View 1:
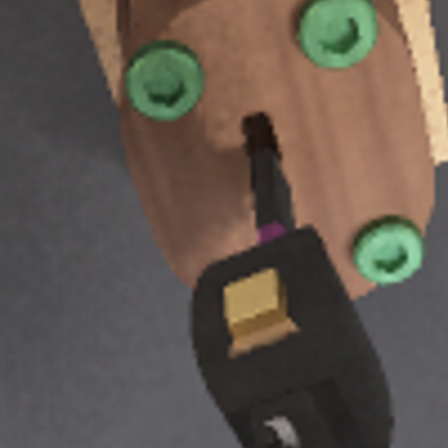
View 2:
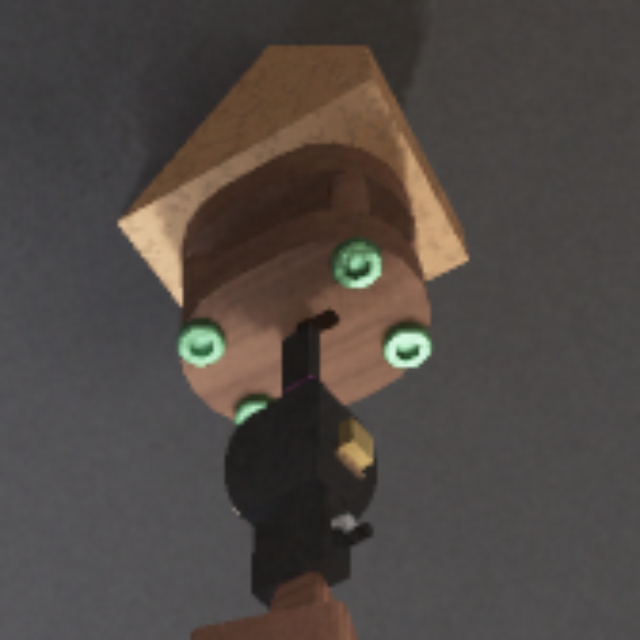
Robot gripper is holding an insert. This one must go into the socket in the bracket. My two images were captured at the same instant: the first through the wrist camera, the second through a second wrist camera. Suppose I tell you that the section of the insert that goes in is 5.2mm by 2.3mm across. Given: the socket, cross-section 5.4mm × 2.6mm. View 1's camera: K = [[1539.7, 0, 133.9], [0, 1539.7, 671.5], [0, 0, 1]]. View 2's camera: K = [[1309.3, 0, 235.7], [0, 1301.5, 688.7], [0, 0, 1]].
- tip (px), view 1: [269, 172]
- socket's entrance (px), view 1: [260, 142]
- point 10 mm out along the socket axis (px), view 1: [270, 211]
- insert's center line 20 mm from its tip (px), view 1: [289, 329]
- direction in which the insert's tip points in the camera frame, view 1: [-0.03, -0.81, 0.58]
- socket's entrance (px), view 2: [318, 324]
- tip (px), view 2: [300, 337]
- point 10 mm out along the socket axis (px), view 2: [322, 374]
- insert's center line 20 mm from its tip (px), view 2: [300, 443]
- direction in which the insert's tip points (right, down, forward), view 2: [0.03, -0.80, 0.60]
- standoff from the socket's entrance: 0.8 mm
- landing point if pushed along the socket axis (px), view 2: [300, 333]
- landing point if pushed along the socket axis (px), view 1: [268, 167]

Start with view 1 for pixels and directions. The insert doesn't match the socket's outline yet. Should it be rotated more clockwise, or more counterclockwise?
It should be rotated more clockwise.

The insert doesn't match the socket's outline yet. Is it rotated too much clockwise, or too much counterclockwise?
It's rotated too much counterclockwise.

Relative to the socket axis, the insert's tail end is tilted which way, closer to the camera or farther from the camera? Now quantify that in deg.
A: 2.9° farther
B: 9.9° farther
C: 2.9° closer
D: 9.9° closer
A

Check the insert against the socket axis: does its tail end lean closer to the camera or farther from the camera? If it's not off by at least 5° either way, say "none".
none

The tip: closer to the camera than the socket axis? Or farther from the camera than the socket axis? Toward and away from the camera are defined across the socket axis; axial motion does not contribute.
farther

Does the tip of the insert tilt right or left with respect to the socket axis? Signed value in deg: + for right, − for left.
0.4

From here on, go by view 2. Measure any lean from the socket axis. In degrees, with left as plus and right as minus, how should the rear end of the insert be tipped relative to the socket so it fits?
-2.9°

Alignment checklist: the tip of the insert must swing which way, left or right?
left
